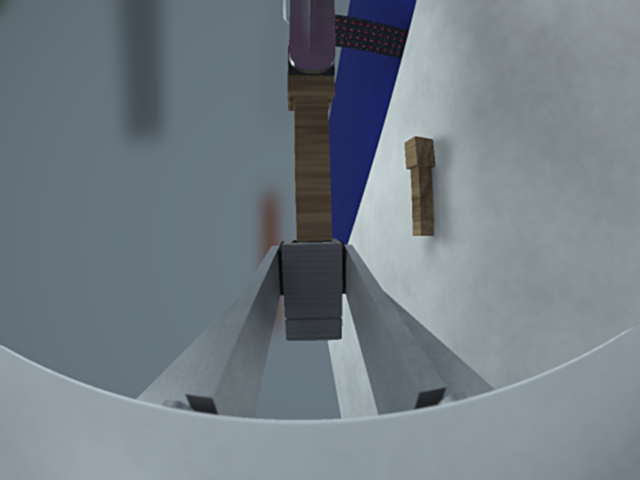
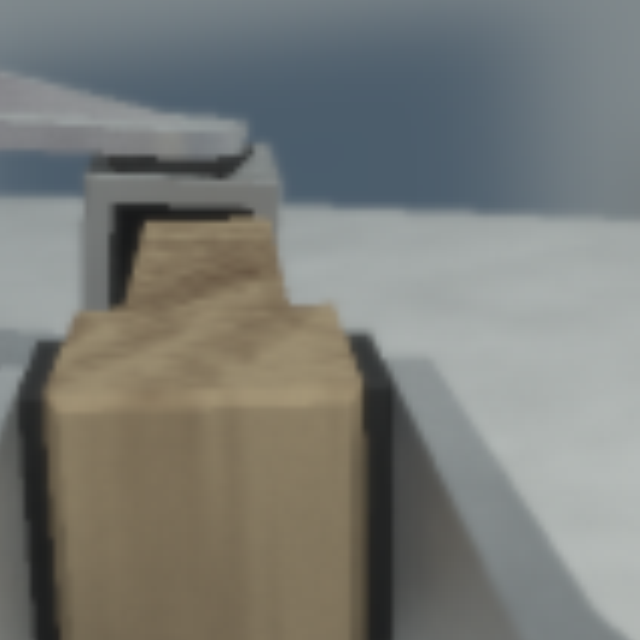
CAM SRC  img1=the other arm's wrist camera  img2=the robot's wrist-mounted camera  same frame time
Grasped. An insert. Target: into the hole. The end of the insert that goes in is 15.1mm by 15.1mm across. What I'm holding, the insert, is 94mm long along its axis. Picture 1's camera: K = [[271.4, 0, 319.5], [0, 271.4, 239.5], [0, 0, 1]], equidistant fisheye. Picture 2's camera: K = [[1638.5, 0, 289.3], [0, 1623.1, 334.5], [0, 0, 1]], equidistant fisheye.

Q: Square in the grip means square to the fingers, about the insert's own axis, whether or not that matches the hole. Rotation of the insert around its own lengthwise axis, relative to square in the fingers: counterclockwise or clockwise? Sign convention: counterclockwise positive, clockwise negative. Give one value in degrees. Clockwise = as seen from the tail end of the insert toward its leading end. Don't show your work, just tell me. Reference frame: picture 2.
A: 0.0

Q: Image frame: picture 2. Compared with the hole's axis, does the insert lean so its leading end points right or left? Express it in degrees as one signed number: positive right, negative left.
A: 0.7

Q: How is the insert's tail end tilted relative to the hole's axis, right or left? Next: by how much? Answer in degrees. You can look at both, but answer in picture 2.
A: 0.7° left

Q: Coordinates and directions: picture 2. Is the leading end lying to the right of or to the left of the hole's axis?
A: Right
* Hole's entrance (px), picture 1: (311, 240)
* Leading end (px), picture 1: (313, 239)
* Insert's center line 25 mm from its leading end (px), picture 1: (311, 184)
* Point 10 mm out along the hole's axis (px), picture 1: (311, 218)
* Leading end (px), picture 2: (209, 280)
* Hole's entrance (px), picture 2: (179, 274)
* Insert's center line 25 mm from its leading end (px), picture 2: (209, 324)
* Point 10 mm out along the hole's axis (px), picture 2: (178, 290)
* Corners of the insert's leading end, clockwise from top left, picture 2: (145, 222), (269, 218), (272, 338), (150, 341)
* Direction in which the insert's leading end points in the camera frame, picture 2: [-0.05, -0.22, 0.97]
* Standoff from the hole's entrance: 0 mm
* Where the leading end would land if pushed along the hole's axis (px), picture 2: (209, 280)
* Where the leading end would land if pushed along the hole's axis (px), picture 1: (313, 240)

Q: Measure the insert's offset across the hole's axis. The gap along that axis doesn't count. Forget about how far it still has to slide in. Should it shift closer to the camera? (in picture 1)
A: Yes

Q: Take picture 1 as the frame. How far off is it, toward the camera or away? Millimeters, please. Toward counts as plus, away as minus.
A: -4 mm
